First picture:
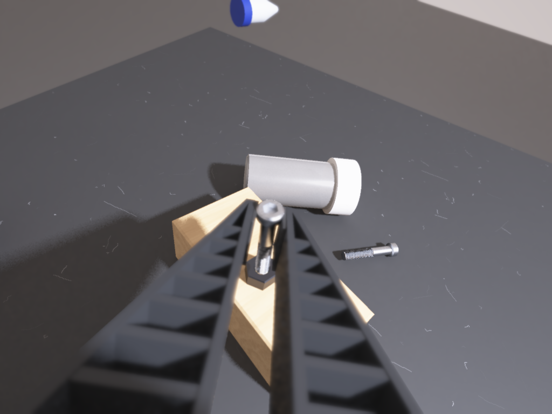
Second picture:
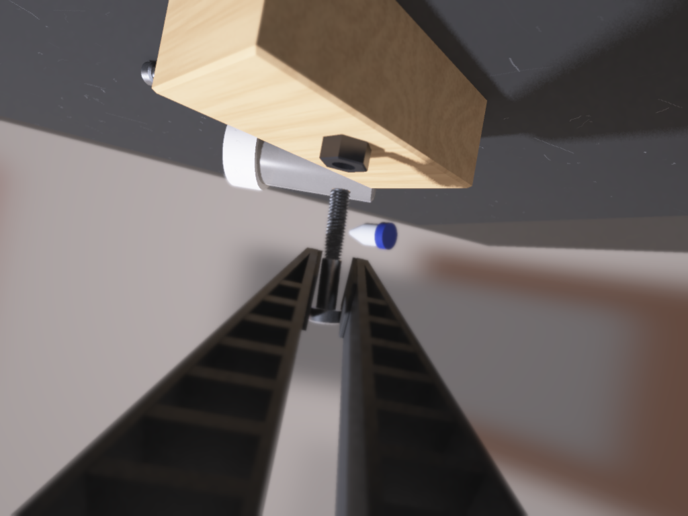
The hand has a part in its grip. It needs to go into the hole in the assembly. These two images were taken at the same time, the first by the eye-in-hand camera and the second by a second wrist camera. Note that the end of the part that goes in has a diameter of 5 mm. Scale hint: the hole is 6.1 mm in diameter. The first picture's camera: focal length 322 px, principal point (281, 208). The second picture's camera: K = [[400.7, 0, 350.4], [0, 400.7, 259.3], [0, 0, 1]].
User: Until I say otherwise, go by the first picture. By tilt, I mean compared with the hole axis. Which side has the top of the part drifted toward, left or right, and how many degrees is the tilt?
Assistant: Left, 3°
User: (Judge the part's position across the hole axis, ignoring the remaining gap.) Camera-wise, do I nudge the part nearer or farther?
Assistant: farther
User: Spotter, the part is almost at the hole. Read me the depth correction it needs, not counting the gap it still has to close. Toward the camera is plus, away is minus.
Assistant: -5.0 mm
